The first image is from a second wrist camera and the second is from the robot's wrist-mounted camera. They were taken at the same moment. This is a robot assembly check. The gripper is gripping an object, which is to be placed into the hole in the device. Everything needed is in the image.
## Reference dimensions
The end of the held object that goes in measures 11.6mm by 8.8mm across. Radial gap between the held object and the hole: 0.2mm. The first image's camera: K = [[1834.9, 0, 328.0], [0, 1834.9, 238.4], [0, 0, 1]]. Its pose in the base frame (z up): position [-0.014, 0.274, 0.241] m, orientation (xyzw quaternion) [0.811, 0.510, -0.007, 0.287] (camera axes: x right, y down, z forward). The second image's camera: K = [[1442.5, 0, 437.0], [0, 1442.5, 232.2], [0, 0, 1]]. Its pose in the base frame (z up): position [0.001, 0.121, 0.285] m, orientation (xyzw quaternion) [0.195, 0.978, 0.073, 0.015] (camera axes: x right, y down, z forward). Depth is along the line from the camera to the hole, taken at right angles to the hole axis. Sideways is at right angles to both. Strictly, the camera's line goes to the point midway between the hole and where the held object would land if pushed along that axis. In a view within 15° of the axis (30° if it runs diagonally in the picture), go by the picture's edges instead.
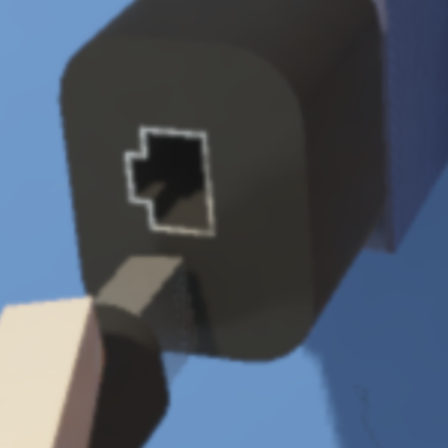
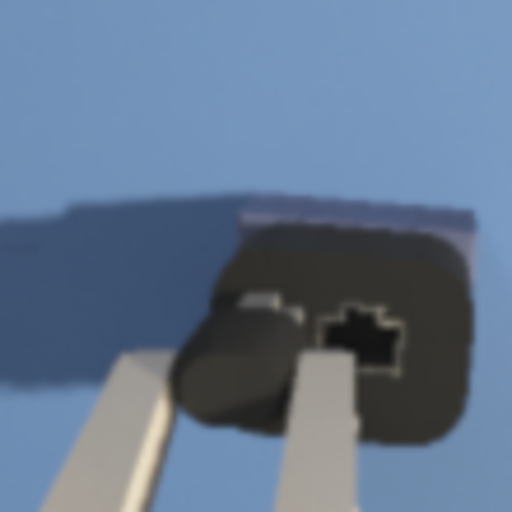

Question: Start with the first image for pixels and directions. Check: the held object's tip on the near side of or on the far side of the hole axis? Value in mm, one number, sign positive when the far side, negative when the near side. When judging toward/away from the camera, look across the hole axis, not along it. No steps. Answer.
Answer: 13

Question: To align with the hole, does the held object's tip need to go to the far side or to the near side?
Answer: Near side

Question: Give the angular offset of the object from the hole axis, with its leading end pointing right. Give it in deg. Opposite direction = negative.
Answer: 0

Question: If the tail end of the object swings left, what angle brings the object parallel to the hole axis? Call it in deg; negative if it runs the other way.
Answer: 0

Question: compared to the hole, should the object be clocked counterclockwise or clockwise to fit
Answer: clockwise

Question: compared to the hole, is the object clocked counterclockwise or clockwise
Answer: counterclockwise
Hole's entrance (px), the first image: (177, 181)
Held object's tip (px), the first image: (165, 299)
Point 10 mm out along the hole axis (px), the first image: (143, 221)
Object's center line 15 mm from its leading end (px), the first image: (114, 365)
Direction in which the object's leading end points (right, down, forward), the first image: [0.30, -0.46, 0.83]
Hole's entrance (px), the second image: (359, 345)
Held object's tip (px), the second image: (264, 328)
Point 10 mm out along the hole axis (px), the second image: (355, 360)
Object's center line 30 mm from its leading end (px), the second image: (236, 377)
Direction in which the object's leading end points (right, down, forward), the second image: [0.00, -0.15, 0.99]
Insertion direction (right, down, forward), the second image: [0.00, -0.15, 0.99]
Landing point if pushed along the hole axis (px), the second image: (265, 325)
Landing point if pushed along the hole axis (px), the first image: (173, 290)
